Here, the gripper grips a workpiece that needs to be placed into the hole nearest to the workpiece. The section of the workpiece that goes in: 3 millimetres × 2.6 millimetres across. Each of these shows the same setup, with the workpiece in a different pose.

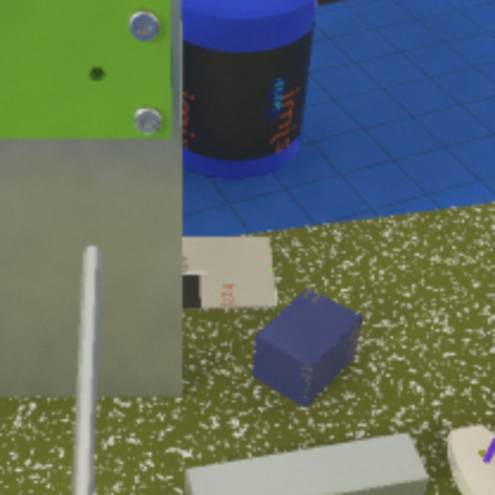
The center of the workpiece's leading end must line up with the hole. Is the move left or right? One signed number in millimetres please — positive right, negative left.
-3

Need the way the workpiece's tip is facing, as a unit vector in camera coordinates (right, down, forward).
[-0.04, -0.78, 0.62]

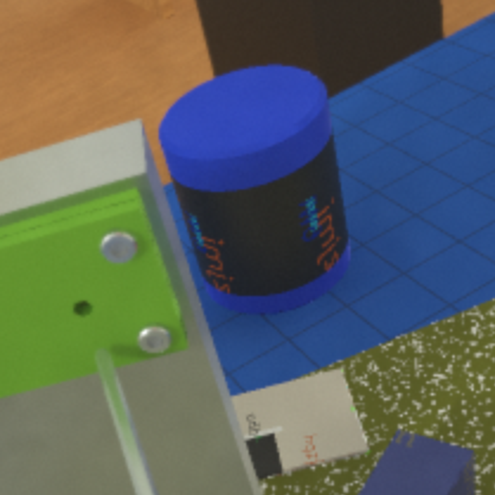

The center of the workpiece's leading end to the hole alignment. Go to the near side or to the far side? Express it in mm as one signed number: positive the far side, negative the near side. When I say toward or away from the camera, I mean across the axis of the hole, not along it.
-9

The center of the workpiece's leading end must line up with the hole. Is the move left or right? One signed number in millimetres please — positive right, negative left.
-3

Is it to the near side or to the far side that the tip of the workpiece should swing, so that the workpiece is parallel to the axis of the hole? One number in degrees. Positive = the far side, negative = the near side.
-14.0

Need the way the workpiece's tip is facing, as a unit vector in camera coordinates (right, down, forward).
[-0.23, -0.51, 0.83]

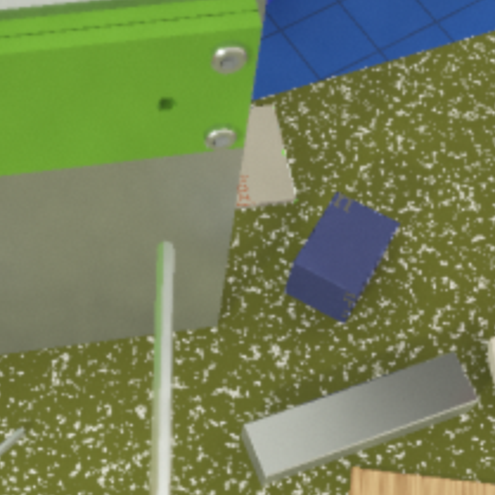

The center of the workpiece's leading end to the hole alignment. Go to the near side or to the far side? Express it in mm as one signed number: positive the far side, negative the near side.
1

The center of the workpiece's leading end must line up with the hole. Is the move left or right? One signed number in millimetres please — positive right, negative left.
5

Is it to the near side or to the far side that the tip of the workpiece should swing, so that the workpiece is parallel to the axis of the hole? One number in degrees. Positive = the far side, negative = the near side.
-20.2

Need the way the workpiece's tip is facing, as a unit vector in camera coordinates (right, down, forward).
[0.00, -0.79, 0.61]

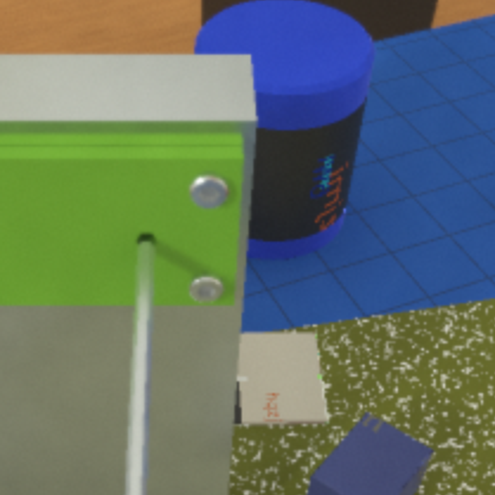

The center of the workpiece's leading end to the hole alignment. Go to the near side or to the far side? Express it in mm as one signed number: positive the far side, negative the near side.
0

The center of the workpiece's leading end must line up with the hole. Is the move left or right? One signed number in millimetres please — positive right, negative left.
0

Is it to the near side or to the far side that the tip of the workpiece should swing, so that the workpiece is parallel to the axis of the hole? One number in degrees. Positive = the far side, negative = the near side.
0.0

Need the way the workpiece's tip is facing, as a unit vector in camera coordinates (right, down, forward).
[0.00, -0.79, 0.61]

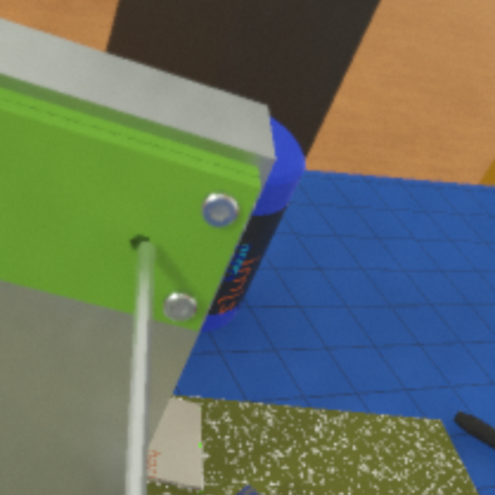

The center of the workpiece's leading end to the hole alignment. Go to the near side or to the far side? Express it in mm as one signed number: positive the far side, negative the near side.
1

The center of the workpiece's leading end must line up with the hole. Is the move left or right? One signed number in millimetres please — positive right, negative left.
-1

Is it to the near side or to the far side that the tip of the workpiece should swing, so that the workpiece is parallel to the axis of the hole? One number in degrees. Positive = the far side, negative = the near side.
6.8

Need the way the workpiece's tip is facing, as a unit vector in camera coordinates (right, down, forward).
[0.00, -0.79, 0.61]

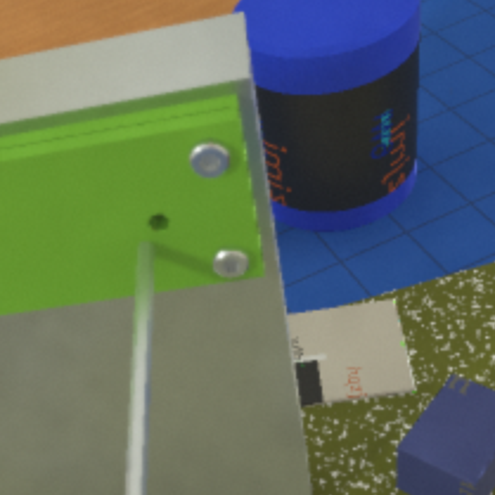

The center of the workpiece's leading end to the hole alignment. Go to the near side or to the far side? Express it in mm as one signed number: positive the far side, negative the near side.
-5

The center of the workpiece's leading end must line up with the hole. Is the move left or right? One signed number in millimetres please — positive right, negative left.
2

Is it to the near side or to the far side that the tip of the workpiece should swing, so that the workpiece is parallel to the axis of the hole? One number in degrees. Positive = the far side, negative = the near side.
0.0

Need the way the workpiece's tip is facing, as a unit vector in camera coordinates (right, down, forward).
[0.00, -0.79, 0.61]
